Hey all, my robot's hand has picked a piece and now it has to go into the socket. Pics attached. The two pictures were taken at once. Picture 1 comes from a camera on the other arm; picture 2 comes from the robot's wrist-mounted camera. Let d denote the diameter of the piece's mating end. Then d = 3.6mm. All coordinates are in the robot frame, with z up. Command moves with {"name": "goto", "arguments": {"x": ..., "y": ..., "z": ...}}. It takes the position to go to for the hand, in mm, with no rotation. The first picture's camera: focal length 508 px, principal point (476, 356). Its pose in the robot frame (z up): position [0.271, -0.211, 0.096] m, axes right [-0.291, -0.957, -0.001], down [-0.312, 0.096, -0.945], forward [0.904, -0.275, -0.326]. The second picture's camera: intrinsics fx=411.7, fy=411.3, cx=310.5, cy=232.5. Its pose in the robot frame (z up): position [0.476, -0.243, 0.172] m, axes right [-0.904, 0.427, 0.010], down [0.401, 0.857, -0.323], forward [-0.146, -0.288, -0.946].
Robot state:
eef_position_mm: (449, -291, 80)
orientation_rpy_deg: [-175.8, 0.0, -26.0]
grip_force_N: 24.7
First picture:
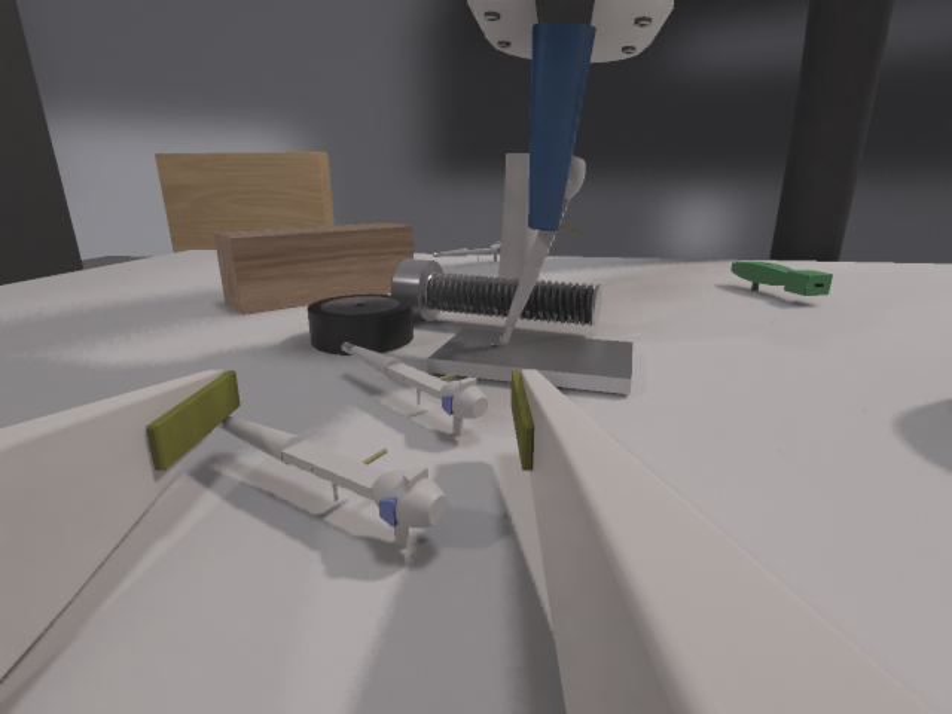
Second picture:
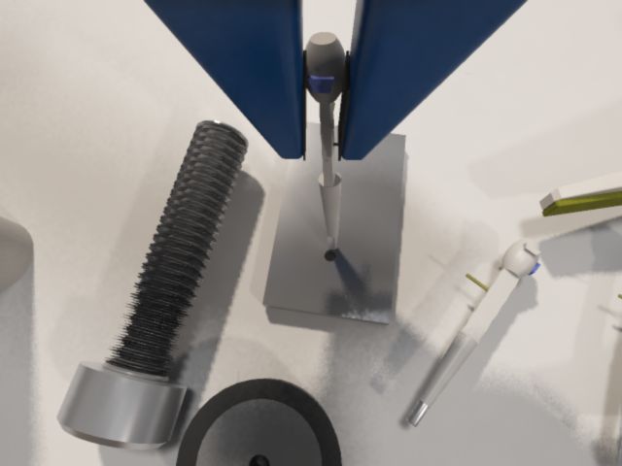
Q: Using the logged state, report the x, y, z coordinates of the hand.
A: (449, -291, 80)
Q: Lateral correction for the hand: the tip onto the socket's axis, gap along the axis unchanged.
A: {"name": "goto", "arguments": {"x": 451, "y": -289, "z": 80}}
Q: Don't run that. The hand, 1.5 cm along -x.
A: {"name": "goto", "arguments": {"x": 434, "y": -291, "z": 80}}
